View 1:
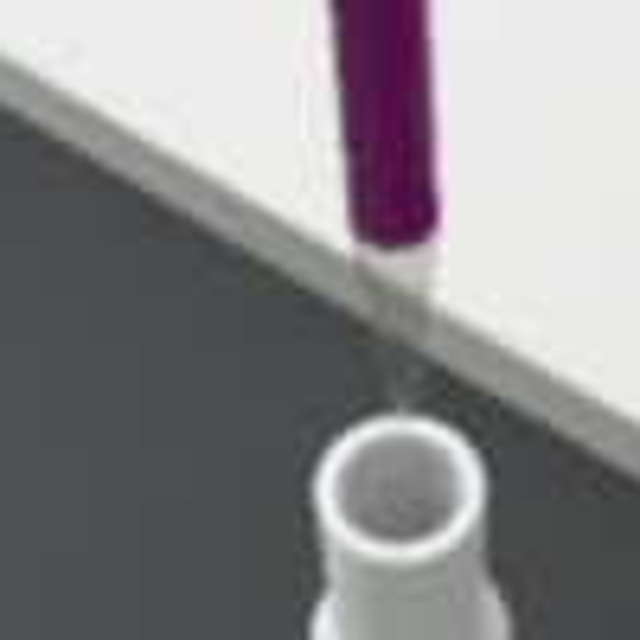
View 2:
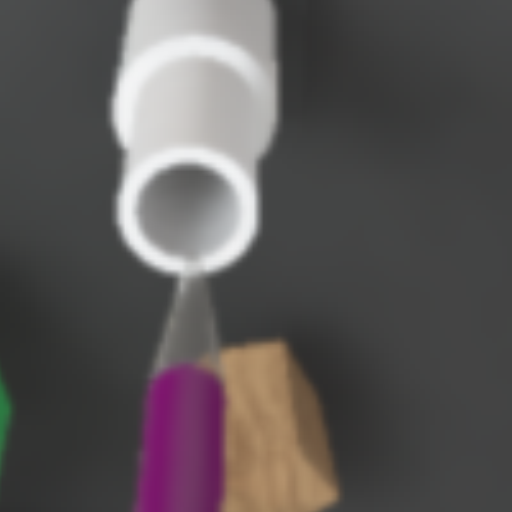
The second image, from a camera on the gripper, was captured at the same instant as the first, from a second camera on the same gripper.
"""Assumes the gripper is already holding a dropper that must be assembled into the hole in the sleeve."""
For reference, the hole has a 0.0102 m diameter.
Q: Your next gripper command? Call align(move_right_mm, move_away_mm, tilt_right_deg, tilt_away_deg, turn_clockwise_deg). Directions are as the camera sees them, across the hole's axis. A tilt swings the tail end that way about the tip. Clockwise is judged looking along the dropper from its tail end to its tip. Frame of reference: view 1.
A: align(-1.0, 0.0, 0, 0, 0)
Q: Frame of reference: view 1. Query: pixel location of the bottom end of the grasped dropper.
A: (407, 417)
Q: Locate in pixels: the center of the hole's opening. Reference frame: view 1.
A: (399, 488)
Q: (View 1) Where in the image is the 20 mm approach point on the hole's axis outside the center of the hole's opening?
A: (389, 350)
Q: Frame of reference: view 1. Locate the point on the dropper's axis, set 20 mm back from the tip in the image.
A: (397, 266)
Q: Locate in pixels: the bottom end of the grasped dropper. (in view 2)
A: (195, 258)
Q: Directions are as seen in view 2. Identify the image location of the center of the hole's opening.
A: (188, 211)
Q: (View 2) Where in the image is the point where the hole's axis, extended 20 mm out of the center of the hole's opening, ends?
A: (181, 305)
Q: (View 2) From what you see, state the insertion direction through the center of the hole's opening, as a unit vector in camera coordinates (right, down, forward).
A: [0.00, -0.57, 0.82]
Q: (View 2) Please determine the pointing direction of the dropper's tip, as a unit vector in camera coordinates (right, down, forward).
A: [0.00, -0.57, 0.82]
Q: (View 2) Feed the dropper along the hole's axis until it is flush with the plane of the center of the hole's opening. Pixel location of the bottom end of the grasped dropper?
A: (198, 211)
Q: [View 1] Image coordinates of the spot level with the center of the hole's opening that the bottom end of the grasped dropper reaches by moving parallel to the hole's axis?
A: (412, 487)
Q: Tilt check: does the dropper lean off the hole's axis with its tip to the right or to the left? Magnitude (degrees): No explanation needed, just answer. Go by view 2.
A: 0 deg
